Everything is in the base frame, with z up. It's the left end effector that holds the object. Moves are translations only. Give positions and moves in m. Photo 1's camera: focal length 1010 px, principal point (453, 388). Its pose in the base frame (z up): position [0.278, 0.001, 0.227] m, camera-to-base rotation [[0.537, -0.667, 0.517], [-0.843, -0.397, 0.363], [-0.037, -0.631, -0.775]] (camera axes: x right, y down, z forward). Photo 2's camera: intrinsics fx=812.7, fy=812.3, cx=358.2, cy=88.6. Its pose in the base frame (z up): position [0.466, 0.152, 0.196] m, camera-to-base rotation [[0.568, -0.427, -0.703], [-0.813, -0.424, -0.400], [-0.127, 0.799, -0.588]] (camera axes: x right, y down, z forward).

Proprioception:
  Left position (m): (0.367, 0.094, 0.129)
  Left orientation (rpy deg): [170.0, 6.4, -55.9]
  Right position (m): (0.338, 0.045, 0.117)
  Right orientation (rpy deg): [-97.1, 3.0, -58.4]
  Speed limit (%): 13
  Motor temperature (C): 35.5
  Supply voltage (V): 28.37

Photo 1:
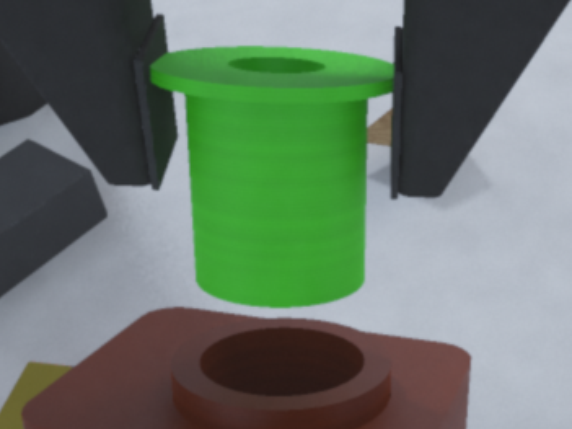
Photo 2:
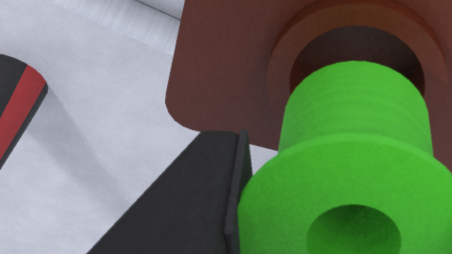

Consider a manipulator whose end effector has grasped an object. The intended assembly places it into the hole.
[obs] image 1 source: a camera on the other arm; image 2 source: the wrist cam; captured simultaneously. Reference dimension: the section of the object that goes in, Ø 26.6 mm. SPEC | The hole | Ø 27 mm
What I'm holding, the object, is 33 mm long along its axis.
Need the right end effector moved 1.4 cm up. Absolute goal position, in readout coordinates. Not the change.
(0.338, 0.045, 0.131)
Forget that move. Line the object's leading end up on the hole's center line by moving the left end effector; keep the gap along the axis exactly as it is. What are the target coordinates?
(0.367, 0.094, 0.129)
